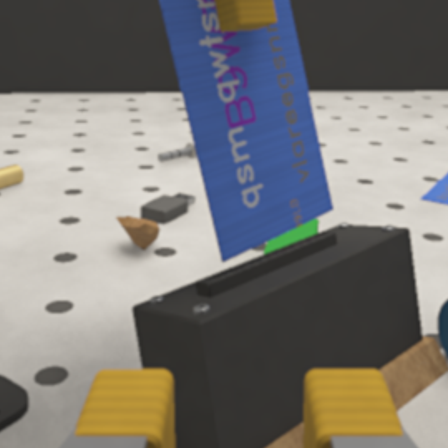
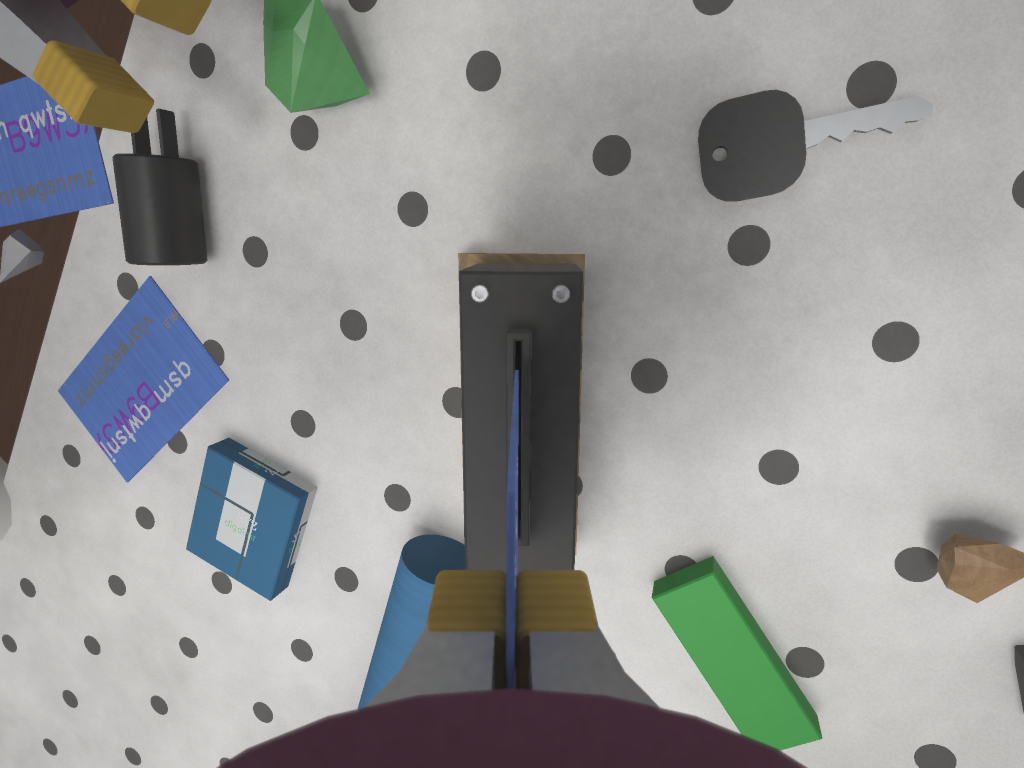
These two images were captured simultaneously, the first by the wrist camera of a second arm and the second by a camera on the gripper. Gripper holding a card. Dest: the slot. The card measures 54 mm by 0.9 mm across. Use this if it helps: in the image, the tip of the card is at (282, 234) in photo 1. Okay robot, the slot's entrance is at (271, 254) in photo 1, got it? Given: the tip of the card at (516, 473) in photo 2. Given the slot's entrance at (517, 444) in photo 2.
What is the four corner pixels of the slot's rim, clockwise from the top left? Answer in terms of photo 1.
(207, 278), (321, 233), (325, 233), (211, 279)
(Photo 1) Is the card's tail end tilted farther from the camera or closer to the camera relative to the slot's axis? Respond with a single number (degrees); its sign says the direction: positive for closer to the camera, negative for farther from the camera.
1.0
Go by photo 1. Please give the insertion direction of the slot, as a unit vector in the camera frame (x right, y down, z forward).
[0.15, 0.98, 0.11]
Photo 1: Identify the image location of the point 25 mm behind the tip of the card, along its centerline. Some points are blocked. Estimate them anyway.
(265, 160)
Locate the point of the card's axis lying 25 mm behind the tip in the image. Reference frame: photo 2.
(515, 511)
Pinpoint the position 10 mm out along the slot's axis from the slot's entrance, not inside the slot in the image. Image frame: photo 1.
(266, 223)
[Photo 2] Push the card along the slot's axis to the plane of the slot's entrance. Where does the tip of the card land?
(517, 466)
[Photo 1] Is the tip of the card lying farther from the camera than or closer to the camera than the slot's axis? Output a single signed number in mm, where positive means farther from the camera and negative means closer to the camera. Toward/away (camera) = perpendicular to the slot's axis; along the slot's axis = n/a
4
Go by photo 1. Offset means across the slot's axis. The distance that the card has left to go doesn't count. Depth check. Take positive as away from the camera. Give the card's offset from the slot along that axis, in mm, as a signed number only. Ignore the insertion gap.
+4
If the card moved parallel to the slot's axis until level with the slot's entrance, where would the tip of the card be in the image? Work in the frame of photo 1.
(284, 249)
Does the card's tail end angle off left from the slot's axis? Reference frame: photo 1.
yes
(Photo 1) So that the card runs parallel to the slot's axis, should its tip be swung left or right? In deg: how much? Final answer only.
4.4 degrees left
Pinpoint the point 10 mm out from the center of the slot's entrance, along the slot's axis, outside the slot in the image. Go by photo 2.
(516, 457)
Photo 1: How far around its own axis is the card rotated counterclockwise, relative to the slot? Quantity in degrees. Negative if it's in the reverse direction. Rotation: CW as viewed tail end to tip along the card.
0.0
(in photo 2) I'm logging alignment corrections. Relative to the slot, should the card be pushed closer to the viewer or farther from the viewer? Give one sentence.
It should be pushed closer to the viewer.
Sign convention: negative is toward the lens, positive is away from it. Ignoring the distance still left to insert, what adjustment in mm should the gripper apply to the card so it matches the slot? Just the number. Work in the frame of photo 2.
-6
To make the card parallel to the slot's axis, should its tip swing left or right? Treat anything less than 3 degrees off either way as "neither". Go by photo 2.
neither
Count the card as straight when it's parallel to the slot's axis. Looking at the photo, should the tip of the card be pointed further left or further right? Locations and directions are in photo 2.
It should be pointed further right.
